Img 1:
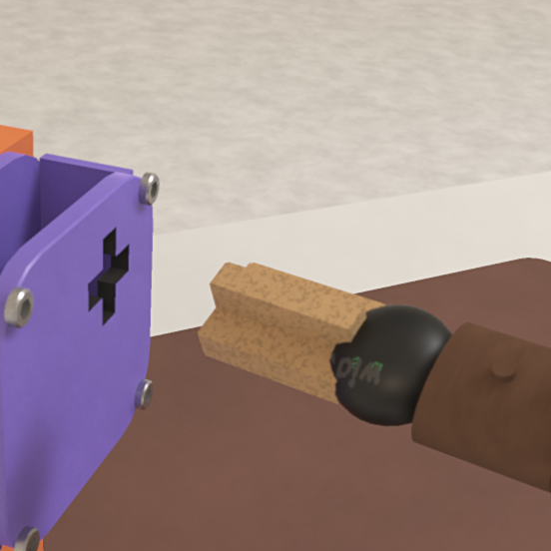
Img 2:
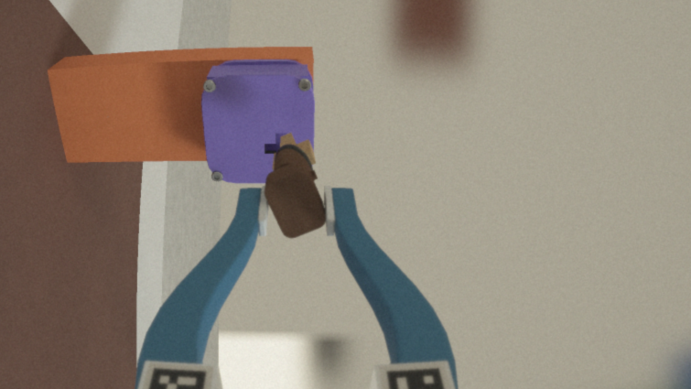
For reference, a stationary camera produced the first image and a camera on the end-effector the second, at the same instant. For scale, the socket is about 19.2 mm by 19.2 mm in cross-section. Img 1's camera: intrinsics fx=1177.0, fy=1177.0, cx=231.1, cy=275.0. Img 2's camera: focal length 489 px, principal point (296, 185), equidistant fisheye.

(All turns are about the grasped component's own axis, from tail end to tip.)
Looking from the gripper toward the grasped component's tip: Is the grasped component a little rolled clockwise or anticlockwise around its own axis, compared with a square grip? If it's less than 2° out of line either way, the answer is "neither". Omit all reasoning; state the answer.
Anticlockwise
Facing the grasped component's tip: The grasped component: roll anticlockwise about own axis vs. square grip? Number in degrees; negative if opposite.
-23
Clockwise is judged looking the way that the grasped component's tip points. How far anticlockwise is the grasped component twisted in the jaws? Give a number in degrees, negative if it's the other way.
+23
